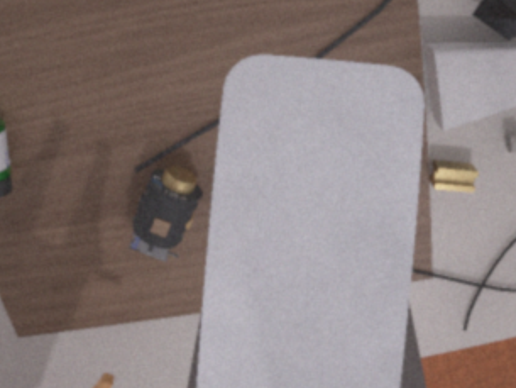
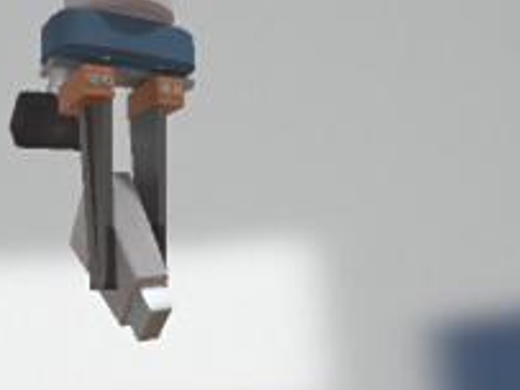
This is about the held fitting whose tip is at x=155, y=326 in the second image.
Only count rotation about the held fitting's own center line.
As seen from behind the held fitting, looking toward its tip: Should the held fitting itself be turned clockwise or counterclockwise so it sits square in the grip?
Counterclockwise
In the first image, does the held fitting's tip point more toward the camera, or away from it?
Away
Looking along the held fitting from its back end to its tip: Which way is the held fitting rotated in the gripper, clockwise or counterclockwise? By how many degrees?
5° clockwise
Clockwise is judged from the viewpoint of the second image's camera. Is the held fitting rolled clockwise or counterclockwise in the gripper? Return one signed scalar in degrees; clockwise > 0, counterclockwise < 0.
-5
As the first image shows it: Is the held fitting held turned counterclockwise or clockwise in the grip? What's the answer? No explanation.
Clockwise
